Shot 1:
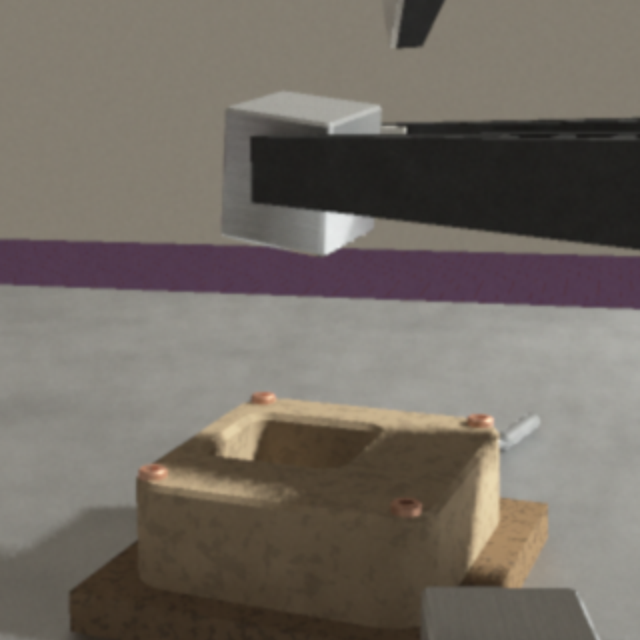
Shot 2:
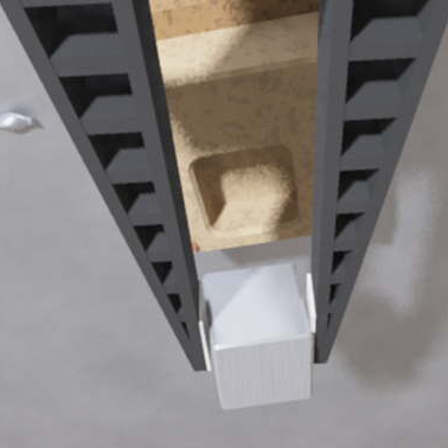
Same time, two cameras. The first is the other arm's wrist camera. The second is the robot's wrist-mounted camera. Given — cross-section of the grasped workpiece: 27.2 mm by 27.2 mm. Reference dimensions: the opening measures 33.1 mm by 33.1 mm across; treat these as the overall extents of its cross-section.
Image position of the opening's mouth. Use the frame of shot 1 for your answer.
(293, 438)
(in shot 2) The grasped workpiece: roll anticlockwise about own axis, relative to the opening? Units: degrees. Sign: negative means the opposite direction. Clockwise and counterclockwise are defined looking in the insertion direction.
-7
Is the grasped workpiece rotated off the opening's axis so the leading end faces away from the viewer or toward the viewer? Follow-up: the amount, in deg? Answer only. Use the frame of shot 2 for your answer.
7° away
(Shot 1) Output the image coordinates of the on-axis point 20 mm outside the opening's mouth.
(292, 355)
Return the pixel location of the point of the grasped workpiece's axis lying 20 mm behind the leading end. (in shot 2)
(260, 348)
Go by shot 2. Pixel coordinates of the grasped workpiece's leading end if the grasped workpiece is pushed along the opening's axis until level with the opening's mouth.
(245, 191)
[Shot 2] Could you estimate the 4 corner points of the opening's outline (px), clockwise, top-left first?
(189, 162), (290, 145), (301, 223), (212, 236)
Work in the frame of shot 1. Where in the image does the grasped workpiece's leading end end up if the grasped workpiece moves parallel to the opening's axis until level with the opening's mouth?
(301, 438)
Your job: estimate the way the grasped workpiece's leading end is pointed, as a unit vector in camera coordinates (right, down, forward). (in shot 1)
[-0.03, 0.97, 0.25]
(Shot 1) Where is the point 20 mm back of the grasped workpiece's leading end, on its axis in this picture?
(302, 149)
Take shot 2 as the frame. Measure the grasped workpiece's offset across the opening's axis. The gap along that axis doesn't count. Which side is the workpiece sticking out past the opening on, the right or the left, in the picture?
left
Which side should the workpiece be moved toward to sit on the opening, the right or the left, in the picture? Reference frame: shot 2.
right
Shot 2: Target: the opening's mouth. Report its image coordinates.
(248, 194)
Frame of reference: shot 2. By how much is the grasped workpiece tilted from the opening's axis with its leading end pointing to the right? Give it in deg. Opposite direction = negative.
-5
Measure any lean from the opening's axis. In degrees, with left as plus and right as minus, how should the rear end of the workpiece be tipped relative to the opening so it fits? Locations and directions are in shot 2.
+5°
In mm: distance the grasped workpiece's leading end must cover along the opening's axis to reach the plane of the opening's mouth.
49.1 mm
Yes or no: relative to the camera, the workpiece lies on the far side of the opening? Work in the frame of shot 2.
No
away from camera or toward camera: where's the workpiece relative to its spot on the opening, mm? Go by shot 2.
toward camera, 1.4 mm
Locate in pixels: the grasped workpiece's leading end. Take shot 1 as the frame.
(298, 233)
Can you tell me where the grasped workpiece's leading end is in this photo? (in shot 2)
(251, 301)
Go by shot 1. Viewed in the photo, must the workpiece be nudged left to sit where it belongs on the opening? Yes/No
Yes
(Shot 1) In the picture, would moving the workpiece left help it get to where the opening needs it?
Yes
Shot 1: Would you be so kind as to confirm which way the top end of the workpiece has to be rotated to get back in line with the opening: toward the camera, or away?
Away
